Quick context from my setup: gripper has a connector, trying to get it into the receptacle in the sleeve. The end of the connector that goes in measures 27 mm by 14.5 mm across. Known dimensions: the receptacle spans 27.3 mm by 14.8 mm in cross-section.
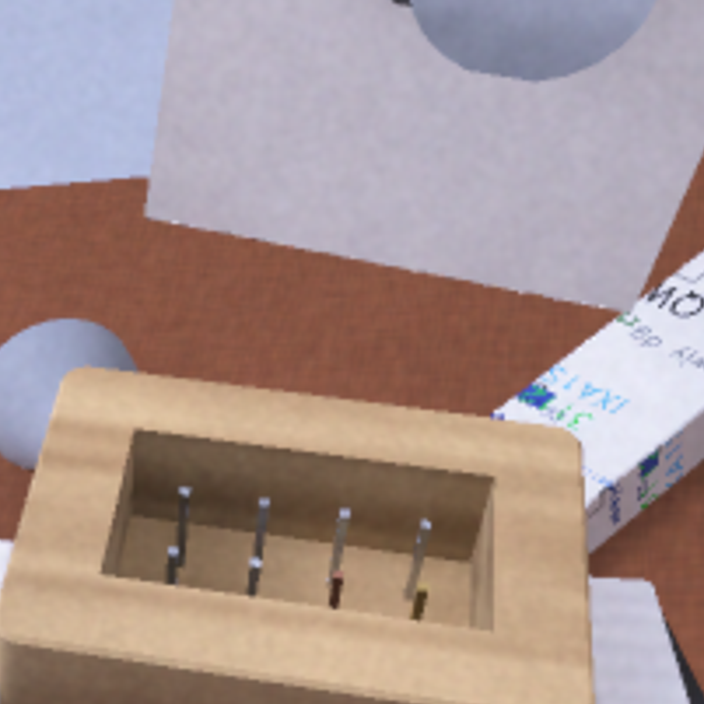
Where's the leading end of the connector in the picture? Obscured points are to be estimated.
(393, 193)
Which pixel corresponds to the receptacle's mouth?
(303, 524)
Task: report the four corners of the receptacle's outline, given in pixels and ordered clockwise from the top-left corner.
(134, 428), (494, 476), (493, 631), (99, 574)
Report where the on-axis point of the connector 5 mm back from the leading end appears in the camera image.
(413, 120)
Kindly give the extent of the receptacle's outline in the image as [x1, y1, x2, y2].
[99, 428, 494, 631]
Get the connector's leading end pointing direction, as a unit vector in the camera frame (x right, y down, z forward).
[-0.08, 0.69, 0.72]
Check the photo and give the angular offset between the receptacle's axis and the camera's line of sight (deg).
42°
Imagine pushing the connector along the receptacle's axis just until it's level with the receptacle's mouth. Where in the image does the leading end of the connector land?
(333, 527)
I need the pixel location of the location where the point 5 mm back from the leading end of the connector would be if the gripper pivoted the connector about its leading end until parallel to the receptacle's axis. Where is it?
(406, 120)
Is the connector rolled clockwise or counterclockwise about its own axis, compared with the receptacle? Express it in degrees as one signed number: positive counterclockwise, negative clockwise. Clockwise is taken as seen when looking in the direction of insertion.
-1
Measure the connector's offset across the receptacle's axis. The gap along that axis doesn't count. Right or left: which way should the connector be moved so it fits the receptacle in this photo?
left
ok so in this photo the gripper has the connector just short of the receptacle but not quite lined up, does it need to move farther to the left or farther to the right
farther to the left
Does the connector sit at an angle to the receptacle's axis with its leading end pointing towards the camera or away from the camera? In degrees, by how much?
Towards, 1°
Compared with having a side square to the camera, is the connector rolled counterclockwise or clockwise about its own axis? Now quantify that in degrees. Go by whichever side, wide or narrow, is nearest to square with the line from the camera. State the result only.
Counterclockwise, 5°
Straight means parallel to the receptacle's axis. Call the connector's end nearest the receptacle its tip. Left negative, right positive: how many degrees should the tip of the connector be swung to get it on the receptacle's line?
5°
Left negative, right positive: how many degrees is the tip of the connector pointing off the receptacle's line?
-5°
